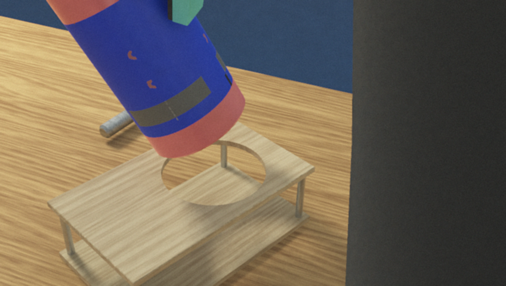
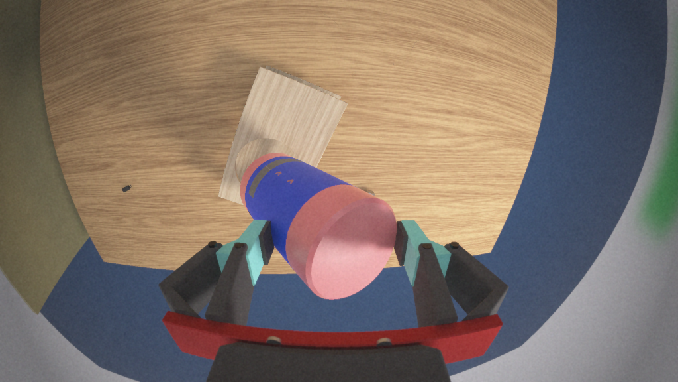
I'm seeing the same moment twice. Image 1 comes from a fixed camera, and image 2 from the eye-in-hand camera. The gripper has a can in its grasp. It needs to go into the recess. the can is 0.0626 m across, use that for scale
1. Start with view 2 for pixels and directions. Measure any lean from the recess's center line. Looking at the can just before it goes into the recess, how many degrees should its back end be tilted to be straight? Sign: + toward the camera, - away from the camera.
-16°

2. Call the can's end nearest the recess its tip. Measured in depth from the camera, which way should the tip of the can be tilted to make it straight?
Toward the camera

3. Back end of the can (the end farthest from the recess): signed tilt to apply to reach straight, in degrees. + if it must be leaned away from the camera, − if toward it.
16°

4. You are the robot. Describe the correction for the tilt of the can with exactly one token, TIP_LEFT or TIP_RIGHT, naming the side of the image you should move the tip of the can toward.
TIP_RIGHT

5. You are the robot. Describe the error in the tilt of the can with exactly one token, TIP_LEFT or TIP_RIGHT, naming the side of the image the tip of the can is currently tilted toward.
TIP_LEFT

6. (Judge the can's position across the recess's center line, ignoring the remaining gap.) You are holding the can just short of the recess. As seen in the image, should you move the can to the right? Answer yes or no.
No
